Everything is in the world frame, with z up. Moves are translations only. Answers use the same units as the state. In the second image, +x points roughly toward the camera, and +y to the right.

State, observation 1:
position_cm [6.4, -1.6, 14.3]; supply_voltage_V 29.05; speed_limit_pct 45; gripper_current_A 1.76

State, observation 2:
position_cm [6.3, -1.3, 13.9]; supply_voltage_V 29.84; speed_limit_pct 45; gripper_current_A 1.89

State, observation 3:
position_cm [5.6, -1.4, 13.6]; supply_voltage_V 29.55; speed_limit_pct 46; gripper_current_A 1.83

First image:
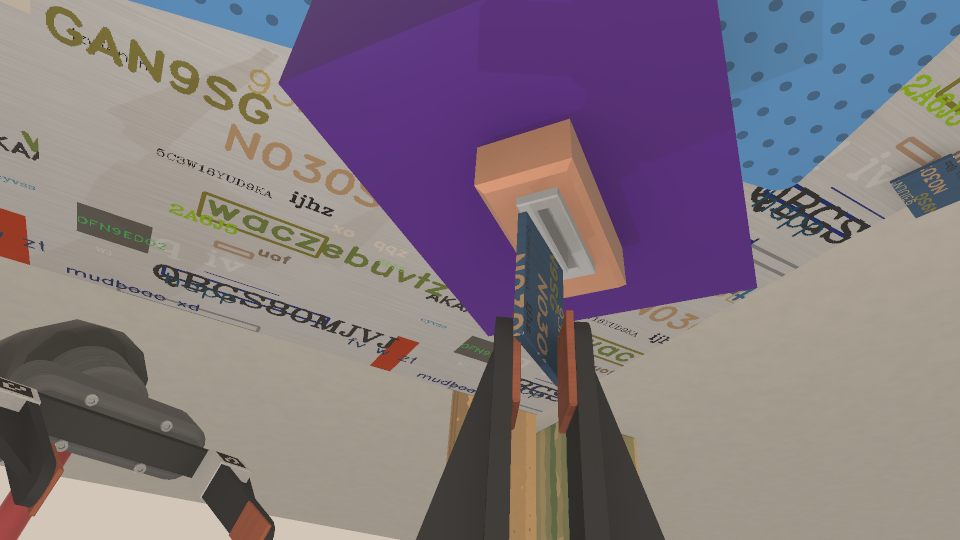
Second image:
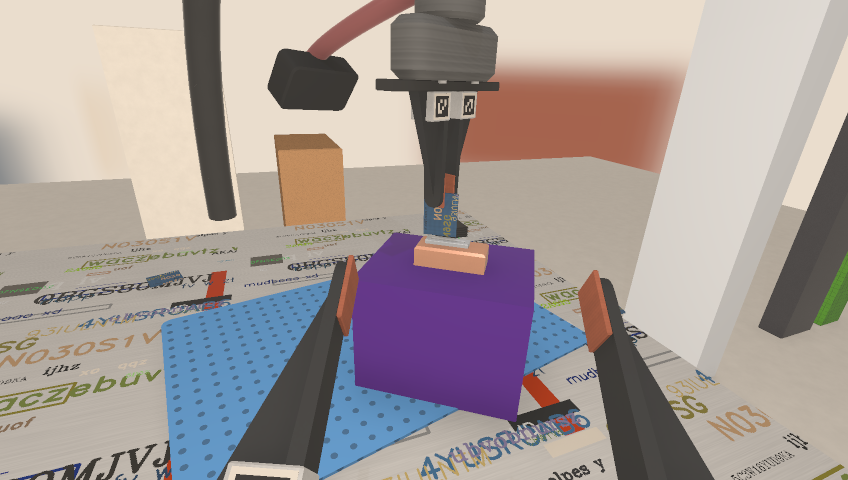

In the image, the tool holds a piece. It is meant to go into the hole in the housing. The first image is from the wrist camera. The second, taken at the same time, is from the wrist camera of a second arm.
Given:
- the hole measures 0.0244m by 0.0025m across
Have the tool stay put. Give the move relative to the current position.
[0.0, 0.0, 0.0]

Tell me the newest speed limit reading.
46%
